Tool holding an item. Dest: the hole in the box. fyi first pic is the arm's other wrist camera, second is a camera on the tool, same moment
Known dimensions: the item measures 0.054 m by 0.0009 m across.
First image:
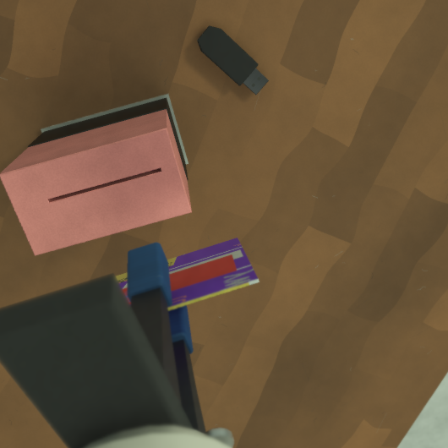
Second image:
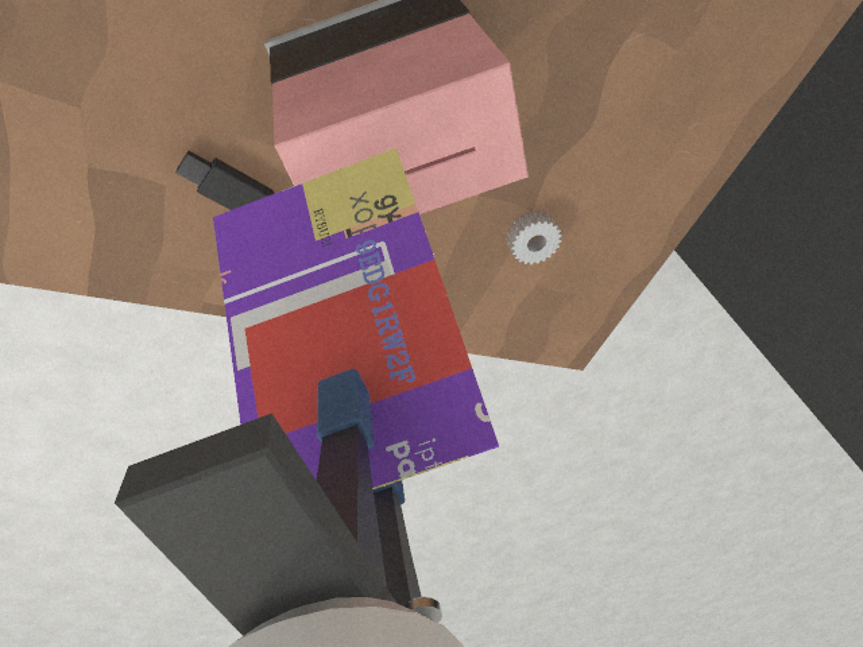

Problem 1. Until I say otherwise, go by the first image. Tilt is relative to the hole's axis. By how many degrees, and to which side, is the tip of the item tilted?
7.5° to the right
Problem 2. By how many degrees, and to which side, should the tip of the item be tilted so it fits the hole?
7.5° to the left
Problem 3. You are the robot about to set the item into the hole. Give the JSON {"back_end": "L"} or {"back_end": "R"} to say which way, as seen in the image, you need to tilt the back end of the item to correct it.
{"back_end": "R"}
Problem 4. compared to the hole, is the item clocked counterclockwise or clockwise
counterclockwise
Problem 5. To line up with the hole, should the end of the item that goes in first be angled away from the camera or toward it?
toward
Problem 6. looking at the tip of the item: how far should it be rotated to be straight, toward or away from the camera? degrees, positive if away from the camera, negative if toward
-16.6°
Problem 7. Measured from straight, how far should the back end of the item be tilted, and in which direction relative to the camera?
16.6°, away from the camera
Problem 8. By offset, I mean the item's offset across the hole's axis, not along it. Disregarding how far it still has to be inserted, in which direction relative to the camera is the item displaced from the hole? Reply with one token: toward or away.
away
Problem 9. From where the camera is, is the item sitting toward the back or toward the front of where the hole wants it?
back
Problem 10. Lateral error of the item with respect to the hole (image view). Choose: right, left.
Right
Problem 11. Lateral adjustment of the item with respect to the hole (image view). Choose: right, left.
Left
